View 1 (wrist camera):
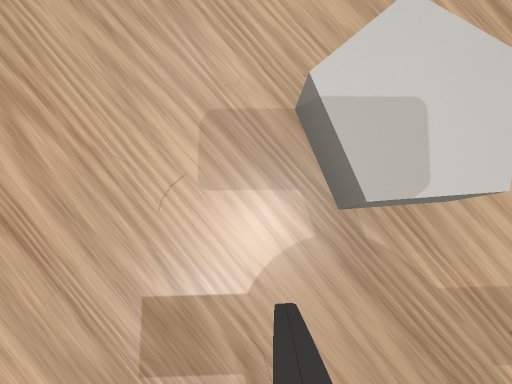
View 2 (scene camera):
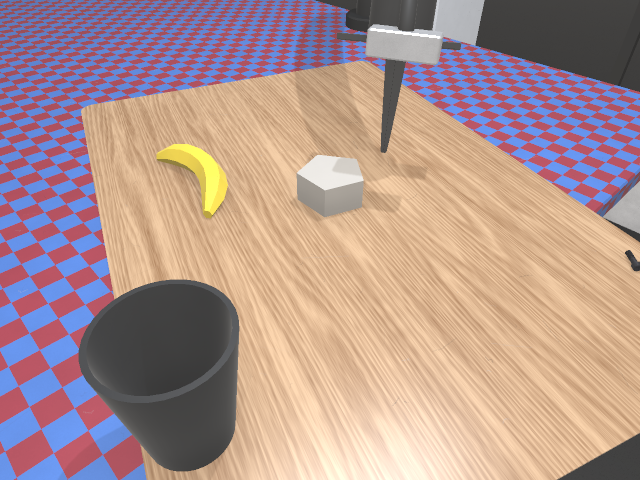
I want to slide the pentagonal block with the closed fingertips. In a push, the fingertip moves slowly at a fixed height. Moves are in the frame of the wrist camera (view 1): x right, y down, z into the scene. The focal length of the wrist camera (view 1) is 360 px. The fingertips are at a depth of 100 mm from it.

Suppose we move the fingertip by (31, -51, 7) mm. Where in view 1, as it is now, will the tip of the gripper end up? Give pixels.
(387, 128)

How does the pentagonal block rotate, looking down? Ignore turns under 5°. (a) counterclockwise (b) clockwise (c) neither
c

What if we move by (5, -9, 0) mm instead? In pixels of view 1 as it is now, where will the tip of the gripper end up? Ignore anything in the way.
(303, 276)

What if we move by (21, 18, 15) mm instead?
(347, 352)

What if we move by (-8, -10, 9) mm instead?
(256, 265)
